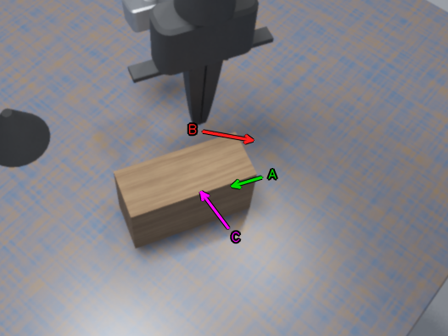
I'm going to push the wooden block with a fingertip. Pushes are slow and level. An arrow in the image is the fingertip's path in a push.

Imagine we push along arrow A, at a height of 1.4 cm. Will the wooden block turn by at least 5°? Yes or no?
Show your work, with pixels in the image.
The push goes from [261, 177] to [232, 186].
In the image, it goes mostly left.
The center of mass is at [185, 190]. Projected to the push's height, it's at [184, 200].
The push's line passes through the center of mass.
Pushing left, through the center of mass, slides it with almost no turn.
Answer: No
